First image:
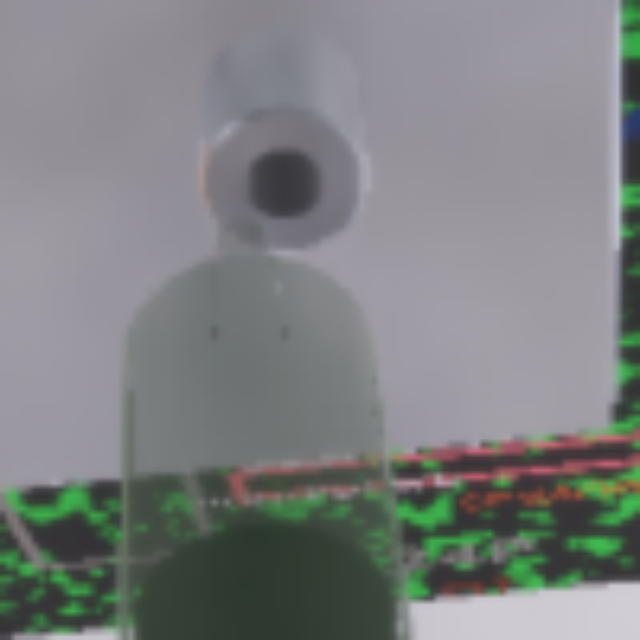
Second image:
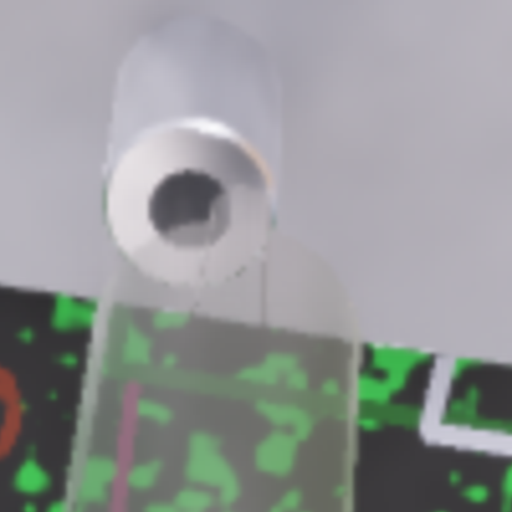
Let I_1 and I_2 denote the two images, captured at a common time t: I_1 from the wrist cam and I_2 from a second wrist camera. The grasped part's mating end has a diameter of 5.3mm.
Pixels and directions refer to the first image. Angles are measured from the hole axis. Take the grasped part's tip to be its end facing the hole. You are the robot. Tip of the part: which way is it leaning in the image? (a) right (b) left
b

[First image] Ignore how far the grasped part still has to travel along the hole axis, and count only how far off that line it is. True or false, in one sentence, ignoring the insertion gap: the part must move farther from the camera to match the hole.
False, it must not move farther from the camera.

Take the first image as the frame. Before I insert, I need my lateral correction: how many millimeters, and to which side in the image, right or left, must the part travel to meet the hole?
3.3 mm, right

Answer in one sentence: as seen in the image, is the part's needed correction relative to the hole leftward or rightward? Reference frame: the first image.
Its needed correction is rightward.
